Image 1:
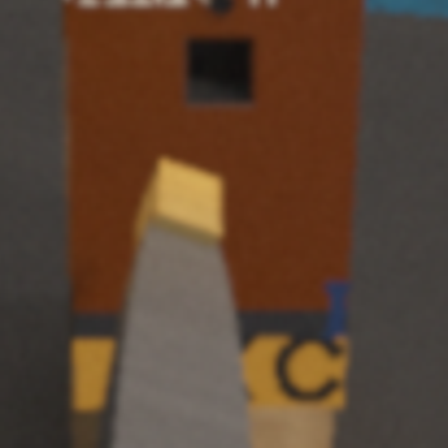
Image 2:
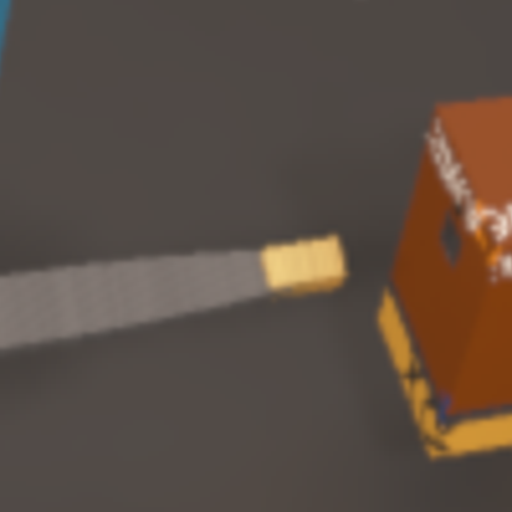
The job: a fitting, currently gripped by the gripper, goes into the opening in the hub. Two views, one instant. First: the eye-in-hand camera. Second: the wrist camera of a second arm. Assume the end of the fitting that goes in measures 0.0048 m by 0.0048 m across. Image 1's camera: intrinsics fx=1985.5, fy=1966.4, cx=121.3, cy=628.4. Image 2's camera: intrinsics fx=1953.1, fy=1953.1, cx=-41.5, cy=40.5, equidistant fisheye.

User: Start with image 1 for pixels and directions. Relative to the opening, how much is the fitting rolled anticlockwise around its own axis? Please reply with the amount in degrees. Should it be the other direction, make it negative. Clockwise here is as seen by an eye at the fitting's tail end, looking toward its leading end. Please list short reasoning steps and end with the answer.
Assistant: Across its leading end, its midline runs from (149, 185) to (208, 205)
Matched to the opening, that would run from (147, 195) to (210, 195)
So it's rolled about 21° clockwise
So: -21
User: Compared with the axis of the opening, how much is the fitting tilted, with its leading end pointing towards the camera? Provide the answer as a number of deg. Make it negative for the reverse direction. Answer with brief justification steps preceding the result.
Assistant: If it were straight, the fitting would be seen about 20° from end-on
It's seen about 25° from end-on
Its tail end leans 25 - 20 = 5° further from the camera, so its leading end points nearer to the camera
So: 5
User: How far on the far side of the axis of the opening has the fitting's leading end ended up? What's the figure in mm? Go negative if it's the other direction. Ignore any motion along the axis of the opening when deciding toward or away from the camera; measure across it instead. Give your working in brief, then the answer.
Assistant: Image 1: leading end at (179, 195), opening at (220, 71)
Image 2: leading end at (338, 262), opening at (450, 239)
Let g be the gap along the axis, d the offset away from image 1's camera, and s the offset to the right in image 1
s ≈ -3.9 mm
In image 1 it looks 8.7 mm out along the axis: 0.3 g + 0.95 d + 0.04 s = 8.7
In image 2 it looks 14.2 mm out along the axis: 0.93 g + 0.26 d - 0.25 s = 14.2
Solving: g = 12.7 mm, d = 5.3 mm
So: 5.3
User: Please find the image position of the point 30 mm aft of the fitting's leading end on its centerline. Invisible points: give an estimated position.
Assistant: (174, 398)
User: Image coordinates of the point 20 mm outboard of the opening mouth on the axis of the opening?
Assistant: (229, 155)
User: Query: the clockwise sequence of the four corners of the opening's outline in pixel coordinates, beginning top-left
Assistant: (187, 38), (253, 38), (252, 103), (187, 103)
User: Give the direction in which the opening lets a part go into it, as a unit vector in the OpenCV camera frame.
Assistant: [0.01, -0.54, 0.84]
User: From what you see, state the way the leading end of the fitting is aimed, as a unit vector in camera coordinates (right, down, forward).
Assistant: [0.03, -0.61, 0.79]
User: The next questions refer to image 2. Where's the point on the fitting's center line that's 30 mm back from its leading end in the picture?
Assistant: (98, 301)
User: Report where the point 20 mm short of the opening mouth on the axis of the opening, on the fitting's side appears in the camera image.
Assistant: (295, 260)
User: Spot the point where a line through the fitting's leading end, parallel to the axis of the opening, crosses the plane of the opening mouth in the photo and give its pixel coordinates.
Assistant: (433, 249)
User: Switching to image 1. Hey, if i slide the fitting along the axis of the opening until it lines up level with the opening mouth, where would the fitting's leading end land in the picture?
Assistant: (176, 140)
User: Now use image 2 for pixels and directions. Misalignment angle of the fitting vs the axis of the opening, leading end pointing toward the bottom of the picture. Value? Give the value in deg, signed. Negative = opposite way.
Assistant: -2
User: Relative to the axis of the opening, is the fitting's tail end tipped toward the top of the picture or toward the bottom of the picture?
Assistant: down
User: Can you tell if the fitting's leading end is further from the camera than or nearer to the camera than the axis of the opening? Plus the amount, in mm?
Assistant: further, 6.6 mm
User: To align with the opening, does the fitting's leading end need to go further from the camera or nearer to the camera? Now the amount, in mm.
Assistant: nearer, 6.6 mm
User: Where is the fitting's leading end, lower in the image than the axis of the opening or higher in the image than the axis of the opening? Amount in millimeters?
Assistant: lower, 0.9 mm
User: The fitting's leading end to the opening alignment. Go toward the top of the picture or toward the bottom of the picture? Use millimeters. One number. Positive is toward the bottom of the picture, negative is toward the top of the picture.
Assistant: -0.9
